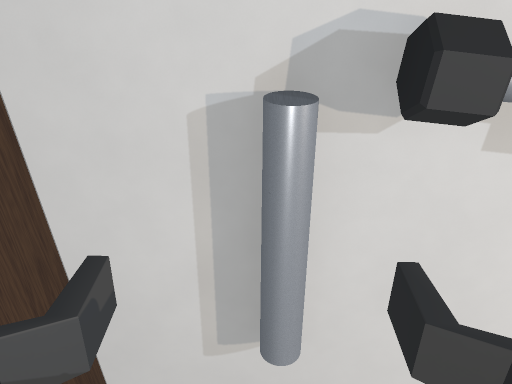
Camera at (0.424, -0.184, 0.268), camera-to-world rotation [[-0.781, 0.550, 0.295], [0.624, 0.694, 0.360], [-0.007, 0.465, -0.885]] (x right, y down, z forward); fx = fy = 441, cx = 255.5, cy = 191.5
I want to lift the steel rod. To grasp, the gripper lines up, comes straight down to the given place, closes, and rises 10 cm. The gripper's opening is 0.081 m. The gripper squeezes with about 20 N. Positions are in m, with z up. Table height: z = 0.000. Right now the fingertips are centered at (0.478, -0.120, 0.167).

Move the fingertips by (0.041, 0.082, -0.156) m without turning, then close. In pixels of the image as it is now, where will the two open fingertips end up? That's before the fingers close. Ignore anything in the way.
(225, 239) and (341, 242)

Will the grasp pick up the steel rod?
Yes

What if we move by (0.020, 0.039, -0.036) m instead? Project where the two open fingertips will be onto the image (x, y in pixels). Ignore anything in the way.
(175, 307) and (374, 311)

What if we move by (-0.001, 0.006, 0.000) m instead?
(130, 292) and (405, 297)

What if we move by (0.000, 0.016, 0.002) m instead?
(149, 319) and (420, 324)
